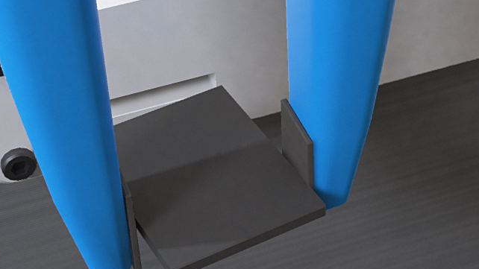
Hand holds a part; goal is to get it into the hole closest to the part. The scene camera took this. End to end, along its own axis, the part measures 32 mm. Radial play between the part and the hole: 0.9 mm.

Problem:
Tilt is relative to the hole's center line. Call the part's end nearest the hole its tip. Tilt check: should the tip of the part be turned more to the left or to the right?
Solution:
right
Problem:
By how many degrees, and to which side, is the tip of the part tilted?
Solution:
7° to the left
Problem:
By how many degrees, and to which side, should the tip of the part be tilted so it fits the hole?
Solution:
7° to the right
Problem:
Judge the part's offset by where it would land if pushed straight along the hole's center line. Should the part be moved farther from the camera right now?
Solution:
Yes
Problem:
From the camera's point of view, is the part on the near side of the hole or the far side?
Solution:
The near side.
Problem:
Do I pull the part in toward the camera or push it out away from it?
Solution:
Push it out away from the camera, 7 mm.
